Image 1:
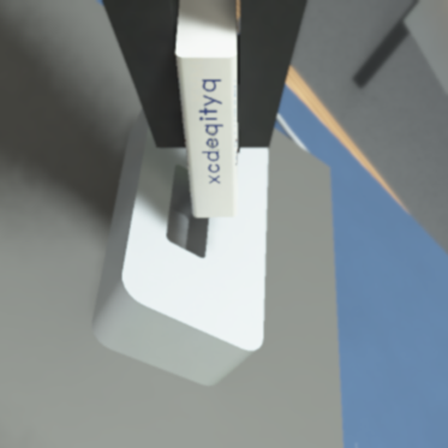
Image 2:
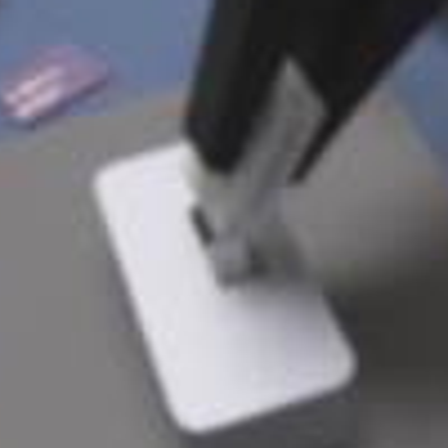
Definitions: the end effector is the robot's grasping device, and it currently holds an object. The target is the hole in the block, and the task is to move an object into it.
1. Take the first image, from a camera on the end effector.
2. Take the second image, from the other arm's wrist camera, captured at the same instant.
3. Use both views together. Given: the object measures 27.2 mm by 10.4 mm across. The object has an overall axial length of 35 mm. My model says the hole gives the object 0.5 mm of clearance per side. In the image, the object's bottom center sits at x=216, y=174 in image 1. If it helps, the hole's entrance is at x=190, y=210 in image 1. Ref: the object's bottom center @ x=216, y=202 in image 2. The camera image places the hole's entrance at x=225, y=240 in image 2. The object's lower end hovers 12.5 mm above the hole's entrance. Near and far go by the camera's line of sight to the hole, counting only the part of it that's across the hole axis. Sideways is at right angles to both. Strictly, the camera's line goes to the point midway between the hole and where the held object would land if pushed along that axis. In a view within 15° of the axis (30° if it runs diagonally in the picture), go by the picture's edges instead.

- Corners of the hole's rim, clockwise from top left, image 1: x=175, y=162, x=212, y=184, x=205, y=260, x=165, y=239
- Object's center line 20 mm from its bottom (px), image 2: x=253, y=129

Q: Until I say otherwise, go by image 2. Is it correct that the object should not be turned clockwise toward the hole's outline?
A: No
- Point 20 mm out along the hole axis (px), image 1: x=231, y=150

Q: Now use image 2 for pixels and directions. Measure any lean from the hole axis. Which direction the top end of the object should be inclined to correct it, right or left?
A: It should be inclined to the left.
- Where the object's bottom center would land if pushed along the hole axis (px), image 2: x=224, y=241

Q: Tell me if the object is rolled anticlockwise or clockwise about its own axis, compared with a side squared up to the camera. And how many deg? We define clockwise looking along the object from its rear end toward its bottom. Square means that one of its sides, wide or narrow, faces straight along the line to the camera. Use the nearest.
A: Anticlockwise, 35°

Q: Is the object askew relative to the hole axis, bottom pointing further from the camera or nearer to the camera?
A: Nearer
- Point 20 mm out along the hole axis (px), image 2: x=212, y=177
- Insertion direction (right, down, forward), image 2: [0.07, 0.78, 0.62]
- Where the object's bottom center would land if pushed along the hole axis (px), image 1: x=191, y=210
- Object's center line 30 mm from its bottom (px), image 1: x=209, y=36
